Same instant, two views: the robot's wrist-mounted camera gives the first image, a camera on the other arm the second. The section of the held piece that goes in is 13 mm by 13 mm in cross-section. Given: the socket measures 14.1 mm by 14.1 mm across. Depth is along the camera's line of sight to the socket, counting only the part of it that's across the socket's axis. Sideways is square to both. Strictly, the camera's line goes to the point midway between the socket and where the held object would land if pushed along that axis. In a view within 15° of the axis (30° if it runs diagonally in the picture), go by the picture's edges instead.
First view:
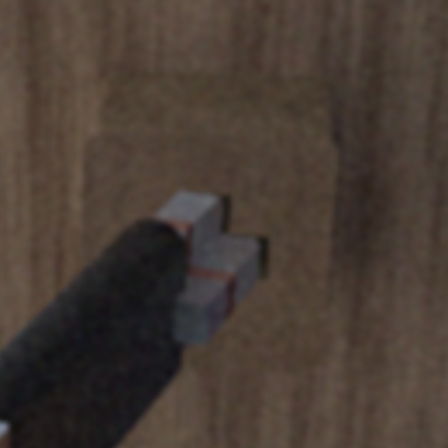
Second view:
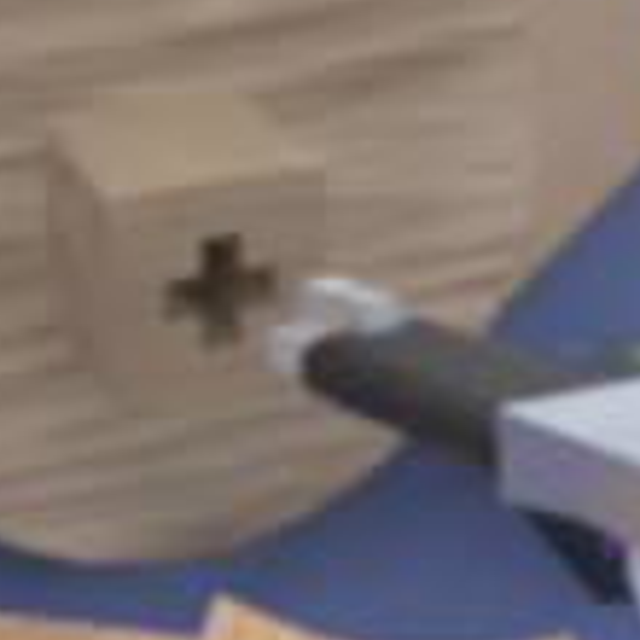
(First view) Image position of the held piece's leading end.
(205, 246)
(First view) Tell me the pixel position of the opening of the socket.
(204, 256)
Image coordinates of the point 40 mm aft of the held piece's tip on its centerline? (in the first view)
(60, 402)
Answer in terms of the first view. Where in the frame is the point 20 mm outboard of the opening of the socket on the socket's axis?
(196, 327)
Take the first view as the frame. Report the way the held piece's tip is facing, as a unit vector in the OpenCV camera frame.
[0.41, -0.50, 0.76]
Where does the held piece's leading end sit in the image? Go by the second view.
(312, 334)
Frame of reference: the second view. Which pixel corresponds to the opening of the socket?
(220, 293)
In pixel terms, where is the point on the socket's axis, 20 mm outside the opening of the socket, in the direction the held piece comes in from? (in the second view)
(288, 367)
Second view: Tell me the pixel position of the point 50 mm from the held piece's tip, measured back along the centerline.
(520, 415)
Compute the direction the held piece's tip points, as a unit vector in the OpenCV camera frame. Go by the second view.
[-0.36, -0.37, 0.86]
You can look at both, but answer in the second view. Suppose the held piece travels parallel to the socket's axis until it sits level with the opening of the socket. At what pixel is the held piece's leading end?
(267, 287)
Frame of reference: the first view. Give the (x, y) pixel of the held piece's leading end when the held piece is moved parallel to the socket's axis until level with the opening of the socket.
(209, 203)
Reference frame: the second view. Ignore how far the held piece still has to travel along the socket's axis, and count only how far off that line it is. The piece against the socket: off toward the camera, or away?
away
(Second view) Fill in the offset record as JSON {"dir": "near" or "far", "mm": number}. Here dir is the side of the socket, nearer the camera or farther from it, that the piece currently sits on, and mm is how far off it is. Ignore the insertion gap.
{"dir": "far", "mm": 4.1}
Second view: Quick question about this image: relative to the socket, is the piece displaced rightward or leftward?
It's displaced rightward.
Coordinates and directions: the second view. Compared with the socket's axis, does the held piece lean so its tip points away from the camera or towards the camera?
away
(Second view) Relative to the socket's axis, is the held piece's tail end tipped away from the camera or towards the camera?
towards
